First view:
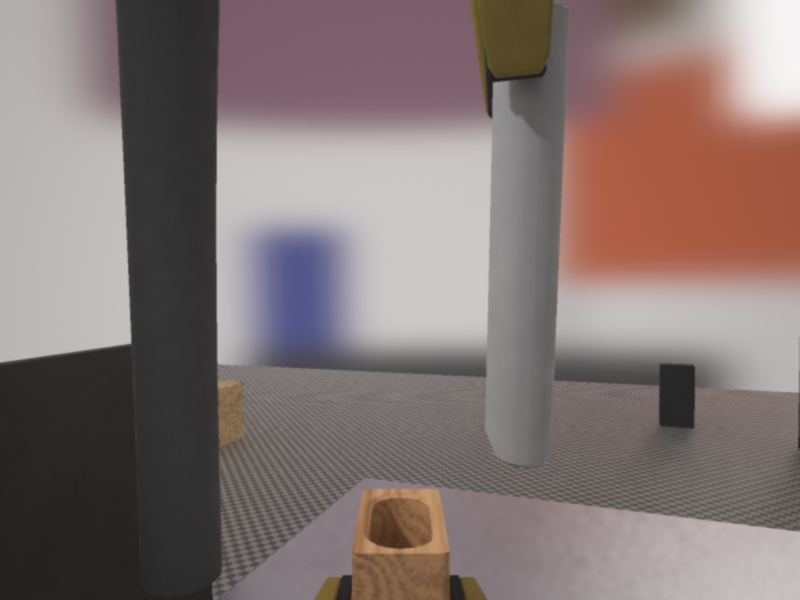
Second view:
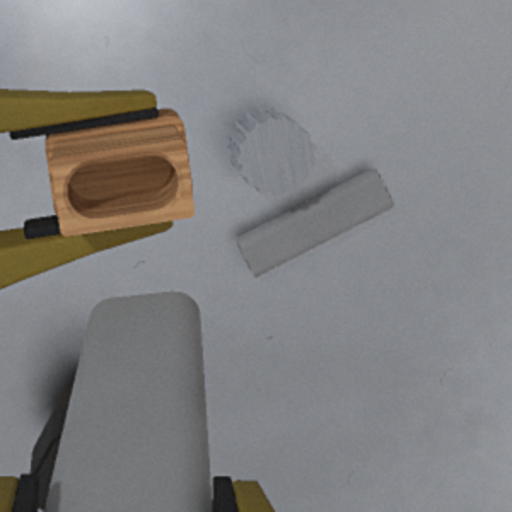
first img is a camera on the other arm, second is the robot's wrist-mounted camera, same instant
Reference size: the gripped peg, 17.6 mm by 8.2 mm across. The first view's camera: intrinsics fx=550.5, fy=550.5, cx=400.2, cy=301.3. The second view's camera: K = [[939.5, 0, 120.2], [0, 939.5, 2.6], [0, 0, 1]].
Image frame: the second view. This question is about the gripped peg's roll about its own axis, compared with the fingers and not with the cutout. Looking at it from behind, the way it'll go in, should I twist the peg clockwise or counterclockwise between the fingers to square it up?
clockwise

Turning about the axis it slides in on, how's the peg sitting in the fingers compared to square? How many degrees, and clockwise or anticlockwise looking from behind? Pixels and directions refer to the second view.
8.1 degrees anticlockwise

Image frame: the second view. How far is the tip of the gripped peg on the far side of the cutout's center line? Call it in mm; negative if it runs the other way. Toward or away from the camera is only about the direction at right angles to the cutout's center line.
+18

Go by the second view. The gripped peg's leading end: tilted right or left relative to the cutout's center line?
Right

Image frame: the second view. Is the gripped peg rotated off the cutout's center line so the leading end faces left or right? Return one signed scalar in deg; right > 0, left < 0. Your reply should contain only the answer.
+6.2
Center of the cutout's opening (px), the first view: (400, 517)
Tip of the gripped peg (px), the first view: (515, 444)
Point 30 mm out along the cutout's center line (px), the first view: (400, 327)
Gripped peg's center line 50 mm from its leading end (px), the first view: (526, 114)
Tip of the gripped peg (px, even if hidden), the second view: (144, 318)
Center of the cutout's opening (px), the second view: (123, 188)
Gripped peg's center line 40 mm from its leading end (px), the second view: (132, 458)
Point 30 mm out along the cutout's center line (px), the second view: (134, 243)
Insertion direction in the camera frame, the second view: [-0.05, -0.06, 1.00]
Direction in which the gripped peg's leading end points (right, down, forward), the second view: [0.06, -0.07, 1.00]
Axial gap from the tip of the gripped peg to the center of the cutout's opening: 11 mm
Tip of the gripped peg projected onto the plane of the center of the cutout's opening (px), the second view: (139, 292)
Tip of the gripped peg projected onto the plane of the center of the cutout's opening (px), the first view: (514, 516)

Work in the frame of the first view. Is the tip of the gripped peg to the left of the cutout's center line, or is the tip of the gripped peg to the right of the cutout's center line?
Right

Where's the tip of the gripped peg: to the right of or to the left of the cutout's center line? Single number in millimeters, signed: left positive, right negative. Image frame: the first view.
-18
